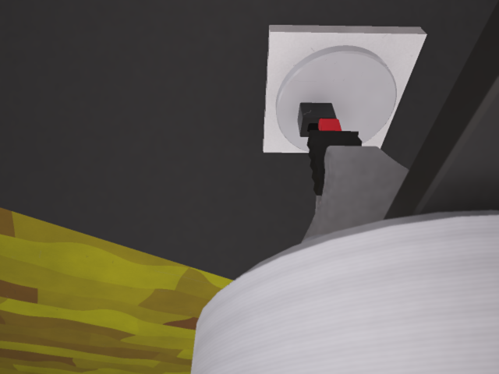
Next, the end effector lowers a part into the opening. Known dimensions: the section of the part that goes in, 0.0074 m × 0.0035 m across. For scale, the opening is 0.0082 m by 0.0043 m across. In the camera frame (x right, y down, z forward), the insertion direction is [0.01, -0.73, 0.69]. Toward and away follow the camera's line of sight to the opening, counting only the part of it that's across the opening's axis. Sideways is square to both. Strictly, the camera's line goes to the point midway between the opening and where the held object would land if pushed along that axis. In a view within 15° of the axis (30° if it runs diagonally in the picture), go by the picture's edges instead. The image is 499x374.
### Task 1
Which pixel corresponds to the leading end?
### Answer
(328, 122)
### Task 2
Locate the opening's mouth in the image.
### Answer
(317, 127)
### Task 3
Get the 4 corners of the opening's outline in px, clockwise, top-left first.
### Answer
(308, 123), (329, 123), (327, 132), (306, 131)
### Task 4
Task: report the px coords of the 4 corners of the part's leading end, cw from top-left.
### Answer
(319, 118), (339, 118), (337, 126), (317, 125)
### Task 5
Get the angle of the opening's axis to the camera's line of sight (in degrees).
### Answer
38°
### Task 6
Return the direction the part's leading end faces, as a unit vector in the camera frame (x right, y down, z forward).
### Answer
[0.03, -0.74, 0.67]
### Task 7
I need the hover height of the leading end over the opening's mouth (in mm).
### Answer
2 mm
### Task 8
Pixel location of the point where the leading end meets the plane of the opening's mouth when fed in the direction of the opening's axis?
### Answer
(327, 119)
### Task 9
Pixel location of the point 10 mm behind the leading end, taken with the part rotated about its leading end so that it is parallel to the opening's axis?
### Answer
(332, 138)
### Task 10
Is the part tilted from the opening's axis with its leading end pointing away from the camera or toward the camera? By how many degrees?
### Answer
toward, 1°
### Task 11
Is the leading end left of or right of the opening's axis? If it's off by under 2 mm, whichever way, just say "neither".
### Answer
right
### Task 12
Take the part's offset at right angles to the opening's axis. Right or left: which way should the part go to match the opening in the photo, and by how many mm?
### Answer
Left, 4 mm
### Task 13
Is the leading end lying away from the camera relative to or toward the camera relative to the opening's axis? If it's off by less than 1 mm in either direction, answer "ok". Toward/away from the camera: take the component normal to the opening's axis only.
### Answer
toward
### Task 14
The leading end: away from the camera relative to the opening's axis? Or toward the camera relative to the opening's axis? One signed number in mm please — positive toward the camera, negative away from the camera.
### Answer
3
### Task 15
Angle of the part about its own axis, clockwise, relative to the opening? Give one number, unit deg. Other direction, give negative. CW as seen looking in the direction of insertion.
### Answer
0
